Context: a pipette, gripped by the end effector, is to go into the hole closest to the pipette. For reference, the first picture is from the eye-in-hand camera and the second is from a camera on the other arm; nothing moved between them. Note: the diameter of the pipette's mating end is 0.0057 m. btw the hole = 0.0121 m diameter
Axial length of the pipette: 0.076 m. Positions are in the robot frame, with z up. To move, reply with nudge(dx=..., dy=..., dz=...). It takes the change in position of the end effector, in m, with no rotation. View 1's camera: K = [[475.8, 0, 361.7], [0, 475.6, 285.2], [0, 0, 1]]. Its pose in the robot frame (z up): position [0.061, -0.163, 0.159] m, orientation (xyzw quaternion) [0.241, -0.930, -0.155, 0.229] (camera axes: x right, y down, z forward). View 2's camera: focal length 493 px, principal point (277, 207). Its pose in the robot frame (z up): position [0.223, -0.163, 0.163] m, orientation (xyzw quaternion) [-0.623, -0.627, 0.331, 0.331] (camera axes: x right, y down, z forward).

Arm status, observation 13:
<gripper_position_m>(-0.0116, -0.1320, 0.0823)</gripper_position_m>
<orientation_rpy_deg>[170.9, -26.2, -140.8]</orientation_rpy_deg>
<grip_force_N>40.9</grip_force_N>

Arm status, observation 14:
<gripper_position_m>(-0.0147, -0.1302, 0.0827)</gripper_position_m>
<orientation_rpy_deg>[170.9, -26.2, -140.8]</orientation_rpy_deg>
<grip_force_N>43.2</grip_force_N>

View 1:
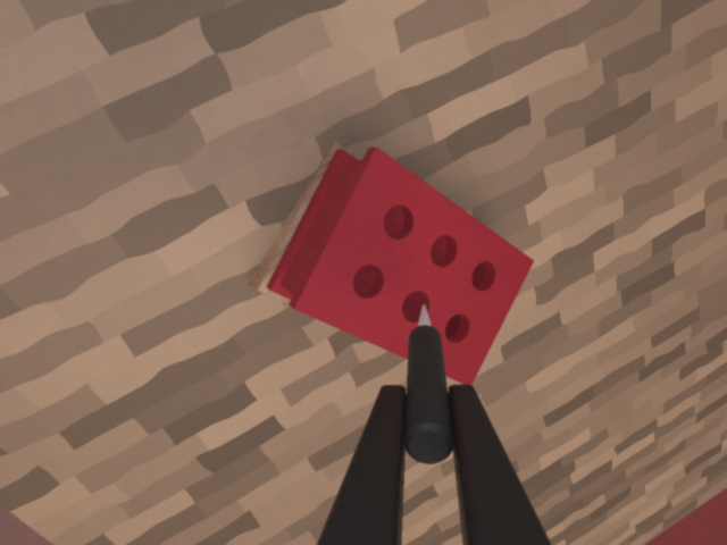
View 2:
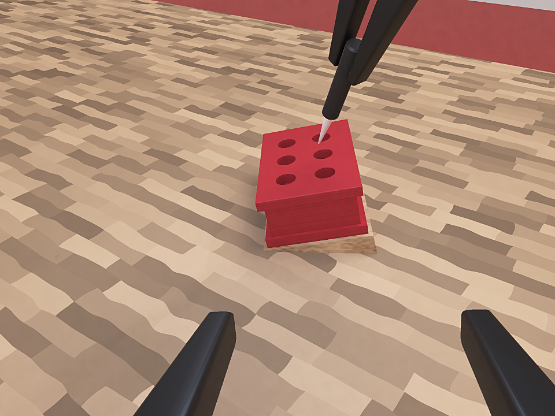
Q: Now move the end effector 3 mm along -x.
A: nudge(dx=-0.0030, dy=0.0000, dz=0.0000)

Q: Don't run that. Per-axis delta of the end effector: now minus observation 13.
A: (-0.0031, 0.0018, 0.0004)

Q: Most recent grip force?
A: 43.2 N
